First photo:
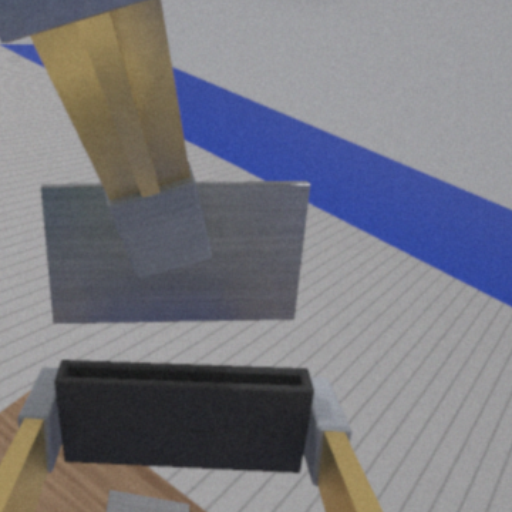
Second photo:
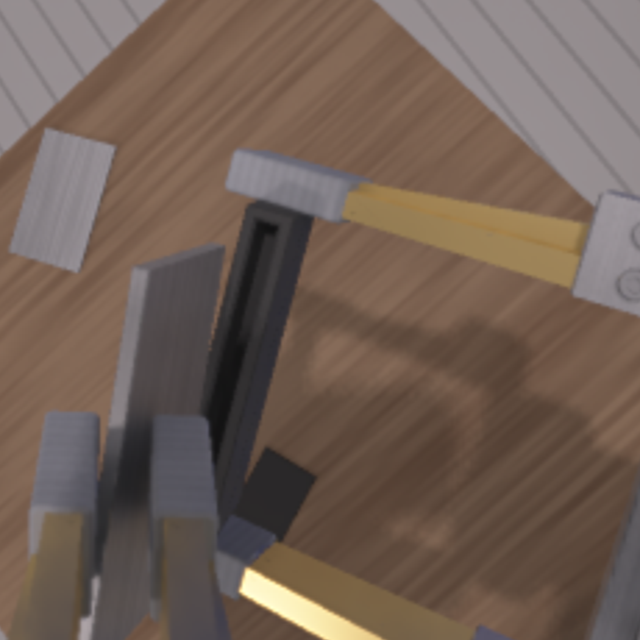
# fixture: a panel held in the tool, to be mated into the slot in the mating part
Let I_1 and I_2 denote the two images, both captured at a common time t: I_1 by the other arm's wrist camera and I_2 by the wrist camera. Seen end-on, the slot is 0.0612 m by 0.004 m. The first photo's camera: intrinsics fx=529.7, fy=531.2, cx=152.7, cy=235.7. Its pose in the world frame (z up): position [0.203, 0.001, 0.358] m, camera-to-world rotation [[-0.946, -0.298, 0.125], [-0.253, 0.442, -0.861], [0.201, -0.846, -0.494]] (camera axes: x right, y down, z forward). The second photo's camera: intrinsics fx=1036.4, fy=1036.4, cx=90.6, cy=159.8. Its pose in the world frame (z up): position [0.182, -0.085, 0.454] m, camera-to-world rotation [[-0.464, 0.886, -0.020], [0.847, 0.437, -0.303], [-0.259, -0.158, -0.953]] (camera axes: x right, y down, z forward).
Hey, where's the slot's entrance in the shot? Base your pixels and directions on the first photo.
[182, 374]

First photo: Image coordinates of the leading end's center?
[174, 319]

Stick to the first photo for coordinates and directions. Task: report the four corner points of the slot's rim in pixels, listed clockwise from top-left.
[68, 364], [300, 373], [303, 384], [65, 375]

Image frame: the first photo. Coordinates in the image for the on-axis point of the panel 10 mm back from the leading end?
[174, 284]

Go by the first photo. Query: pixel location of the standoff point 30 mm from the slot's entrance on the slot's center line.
[184, 276]

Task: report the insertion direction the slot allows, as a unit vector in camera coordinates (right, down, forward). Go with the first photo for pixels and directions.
[0.01, 0.89, 0.47]

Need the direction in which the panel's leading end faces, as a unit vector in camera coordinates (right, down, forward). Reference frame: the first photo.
[0.00, 0.92, 0.40]

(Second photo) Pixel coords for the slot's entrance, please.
[225, 383]

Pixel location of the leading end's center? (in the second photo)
[191, 417]

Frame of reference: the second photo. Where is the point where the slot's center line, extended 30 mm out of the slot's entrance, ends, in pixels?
[182, 430]

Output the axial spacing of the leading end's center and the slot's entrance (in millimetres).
16.1

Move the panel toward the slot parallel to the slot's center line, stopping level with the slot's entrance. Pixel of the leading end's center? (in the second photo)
[213, 393]

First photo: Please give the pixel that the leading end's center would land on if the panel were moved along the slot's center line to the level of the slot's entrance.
[173, 369]

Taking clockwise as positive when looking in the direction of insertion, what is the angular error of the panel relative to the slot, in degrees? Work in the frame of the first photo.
-5.1°

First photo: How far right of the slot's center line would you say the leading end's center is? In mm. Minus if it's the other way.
-2.4

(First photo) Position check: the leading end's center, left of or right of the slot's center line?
Left

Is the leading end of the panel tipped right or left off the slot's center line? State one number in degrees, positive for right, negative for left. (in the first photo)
-0.1

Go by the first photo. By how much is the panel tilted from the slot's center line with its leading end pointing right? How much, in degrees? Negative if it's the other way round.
-0.1

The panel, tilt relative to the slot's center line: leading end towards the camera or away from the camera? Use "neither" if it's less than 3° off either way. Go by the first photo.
Towards

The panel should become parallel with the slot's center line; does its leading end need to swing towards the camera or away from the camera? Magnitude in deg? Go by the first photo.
4.5° away

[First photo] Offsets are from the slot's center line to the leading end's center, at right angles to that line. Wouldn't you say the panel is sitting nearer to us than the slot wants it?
No

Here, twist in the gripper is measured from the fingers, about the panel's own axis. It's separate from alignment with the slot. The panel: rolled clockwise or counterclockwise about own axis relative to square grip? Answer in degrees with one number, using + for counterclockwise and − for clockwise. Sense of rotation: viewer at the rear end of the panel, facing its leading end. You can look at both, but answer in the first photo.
-7.8

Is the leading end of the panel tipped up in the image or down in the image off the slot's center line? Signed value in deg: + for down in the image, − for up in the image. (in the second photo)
1.1
